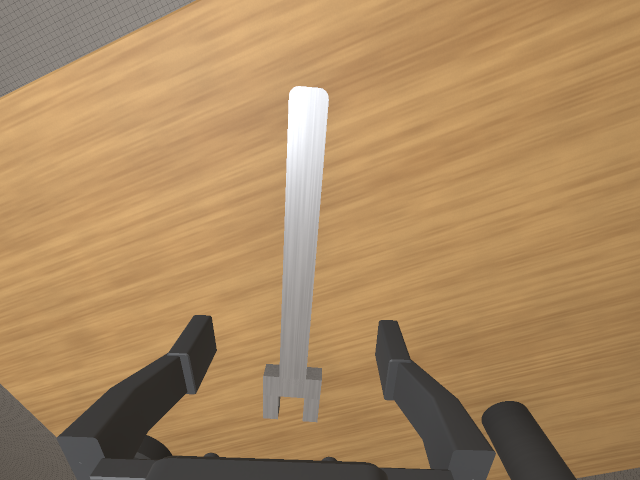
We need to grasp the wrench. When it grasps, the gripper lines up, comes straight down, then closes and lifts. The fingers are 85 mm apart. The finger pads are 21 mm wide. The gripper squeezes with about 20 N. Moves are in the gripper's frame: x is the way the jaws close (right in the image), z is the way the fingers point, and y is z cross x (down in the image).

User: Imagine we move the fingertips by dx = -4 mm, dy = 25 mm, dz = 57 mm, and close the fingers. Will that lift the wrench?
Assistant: No

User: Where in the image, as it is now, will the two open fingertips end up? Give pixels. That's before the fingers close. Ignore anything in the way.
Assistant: [241, 308] and [356, 311]

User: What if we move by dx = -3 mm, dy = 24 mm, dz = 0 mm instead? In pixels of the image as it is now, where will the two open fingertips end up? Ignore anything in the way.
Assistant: [215, 368] and [367, 373]

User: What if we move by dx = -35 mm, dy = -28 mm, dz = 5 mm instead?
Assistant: [143, 280] and [310, 284]

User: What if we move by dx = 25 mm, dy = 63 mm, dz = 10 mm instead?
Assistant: [271, 402] and [404, 406]

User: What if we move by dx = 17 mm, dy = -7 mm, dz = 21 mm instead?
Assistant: [254, 300] and [400, 304]

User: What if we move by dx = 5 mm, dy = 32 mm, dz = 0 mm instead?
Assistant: [231, 378] and [380, 382]

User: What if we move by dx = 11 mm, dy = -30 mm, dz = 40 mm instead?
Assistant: [249, 250] and [388, 253]

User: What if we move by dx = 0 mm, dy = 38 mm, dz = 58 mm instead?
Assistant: [248, 321] and [360, 324]

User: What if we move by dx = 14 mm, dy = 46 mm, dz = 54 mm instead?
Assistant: [266, 334] and [378, 337]
